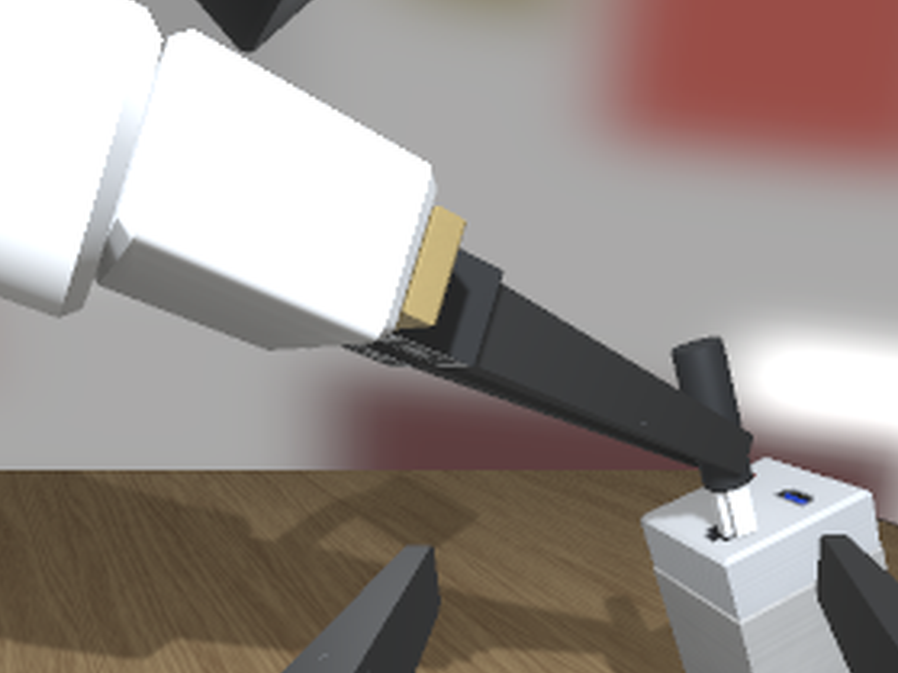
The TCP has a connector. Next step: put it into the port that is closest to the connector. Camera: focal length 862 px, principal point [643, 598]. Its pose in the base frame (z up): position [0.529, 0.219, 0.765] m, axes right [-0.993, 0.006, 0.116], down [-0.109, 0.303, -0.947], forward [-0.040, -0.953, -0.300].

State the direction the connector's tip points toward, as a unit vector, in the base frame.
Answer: [-0.37, -0.14, -0.92]
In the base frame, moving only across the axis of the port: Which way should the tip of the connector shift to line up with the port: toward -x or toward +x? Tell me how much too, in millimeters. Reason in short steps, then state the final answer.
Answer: Move to the right ≈ -4.2 mm, along [-0.92, 0.04, 0.38]
Move further from the camera ≈ 2.3 mm, along [0.03, -0.98, 0.19]
x: -4.2 × -0.92 + 2.3 × 0.03 = 3.9 mm
=> +x, 3.9 mm
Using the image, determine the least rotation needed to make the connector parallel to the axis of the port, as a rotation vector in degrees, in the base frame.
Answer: [-2, 1, 1]
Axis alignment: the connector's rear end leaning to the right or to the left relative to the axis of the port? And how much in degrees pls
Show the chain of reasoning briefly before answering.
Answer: Tip at [739, 529]
50 mm back along its center line: [701, 365]
If it were straight, that would be at [699, 368]
The difference has a component of 2.8 px to the right
At about 3.68 px/mm, that's 2.8 / 3.68 = 0.8 mm
Its rear end leans asin(0.8 / 50) = 1° that way, so its tip points to the left
=> Right, 1°
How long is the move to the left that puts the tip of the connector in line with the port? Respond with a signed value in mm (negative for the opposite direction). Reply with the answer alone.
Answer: 4.2
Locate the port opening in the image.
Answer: [725, 531]
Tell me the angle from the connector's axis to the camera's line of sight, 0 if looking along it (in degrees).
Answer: 68°
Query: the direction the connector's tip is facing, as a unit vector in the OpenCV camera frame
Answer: [0.26, 0.87, 0.42]
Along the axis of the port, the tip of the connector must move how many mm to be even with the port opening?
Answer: 0.4 mm
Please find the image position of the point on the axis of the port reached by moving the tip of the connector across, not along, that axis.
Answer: [724, 529]
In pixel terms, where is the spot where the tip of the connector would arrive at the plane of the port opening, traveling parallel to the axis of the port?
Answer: [739, 530]
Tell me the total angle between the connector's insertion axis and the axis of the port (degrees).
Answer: 3°
